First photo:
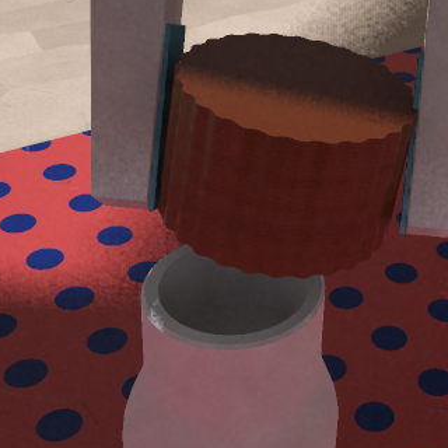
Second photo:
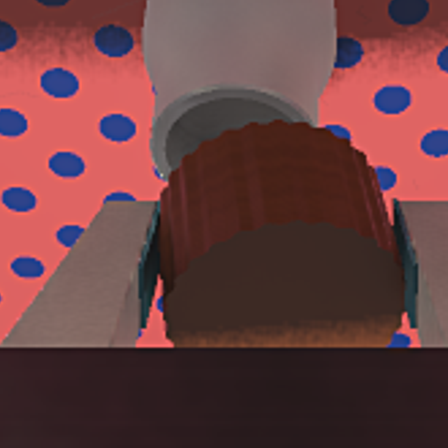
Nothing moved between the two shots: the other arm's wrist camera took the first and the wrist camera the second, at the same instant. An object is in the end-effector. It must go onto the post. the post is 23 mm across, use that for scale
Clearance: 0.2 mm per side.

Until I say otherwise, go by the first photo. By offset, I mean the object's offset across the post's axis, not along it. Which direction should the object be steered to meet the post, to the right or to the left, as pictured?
It should be steered to the left.
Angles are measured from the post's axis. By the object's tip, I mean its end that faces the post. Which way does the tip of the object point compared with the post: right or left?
Left
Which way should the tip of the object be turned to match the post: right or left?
Right
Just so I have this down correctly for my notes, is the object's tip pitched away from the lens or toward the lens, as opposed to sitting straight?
Toward
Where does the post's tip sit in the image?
(235, 284)
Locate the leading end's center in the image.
(276, 209)
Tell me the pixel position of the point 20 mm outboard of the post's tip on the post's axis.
(237, 153)
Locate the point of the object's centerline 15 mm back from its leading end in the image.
(296, 103)
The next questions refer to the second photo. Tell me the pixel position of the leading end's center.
(270, 209)
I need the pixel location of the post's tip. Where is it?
(235, 151)
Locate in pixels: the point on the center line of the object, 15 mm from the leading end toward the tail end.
(284, 295)
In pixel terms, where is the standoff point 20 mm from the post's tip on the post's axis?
(230, 263)
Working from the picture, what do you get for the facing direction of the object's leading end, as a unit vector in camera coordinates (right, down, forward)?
[-0.12, -0.62, 0.77]
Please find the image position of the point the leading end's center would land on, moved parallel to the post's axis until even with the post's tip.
(270, 146)
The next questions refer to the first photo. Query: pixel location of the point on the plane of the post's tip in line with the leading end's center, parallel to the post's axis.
(274, 283)
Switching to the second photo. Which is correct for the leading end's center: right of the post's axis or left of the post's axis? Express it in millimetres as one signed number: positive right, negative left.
4.8
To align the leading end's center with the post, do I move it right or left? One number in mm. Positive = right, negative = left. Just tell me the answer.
-4.8
